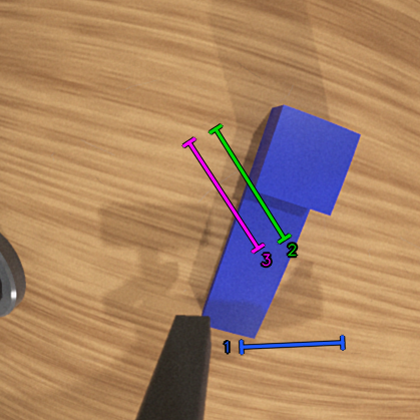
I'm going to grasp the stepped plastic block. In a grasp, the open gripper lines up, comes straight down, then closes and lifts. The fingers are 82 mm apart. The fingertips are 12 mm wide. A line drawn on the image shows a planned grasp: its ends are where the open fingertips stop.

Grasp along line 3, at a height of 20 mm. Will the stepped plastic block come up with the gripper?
No.
